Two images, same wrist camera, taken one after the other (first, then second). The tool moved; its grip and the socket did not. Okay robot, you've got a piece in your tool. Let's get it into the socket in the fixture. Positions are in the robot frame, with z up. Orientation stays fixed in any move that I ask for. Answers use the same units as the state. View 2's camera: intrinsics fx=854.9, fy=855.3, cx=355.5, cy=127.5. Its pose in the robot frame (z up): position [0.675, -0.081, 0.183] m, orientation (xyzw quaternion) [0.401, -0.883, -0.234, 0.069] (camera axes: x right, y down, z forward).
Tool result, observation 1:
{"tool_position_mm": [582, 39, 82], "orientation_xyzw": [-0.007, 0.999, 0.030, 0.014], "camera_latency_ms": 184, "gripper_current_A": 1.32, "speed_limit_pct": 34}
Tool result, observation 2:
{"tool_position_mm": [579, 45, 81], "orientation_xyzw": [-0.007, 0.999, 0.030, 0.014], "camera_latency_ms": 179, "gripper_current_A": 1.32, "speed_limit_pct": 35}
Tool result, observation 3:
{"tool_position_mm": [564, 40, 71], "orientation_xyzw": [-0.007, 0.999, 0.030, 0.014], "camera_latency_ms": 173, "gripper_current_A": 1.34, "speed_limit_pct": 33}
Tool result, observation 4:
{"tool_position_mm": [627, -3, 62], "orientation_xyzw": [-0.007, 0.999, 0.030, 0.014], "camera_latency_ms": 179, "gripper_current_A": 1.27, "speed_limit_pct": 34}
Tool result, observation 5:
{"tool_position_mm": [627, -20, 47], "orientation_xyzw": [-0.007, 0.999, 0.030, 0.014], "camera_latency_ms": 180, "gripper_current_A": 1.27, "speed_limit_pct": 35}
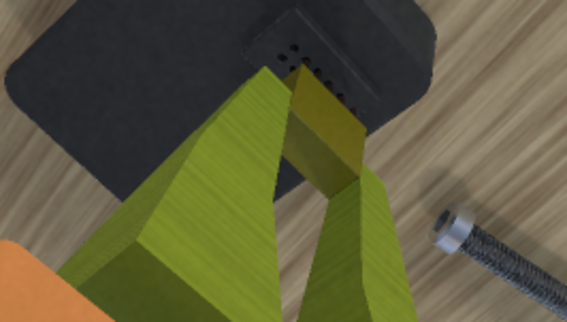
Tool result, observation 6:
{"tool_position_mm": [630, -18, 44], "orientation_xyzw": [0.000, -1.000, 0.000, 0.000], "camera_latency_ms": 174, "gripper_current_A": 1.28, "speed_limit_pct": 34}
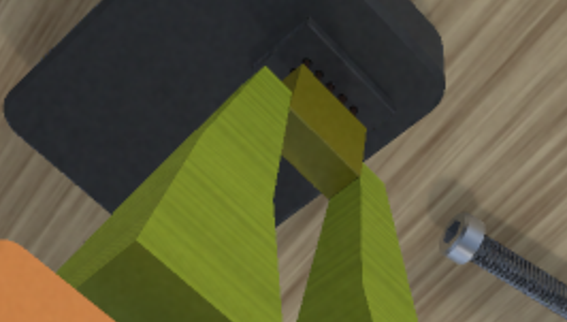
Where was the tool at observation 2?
[579, 45, 81]

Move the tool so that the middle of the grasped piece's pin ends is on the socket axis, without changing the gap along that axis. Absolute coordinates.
[630, -18, 44]
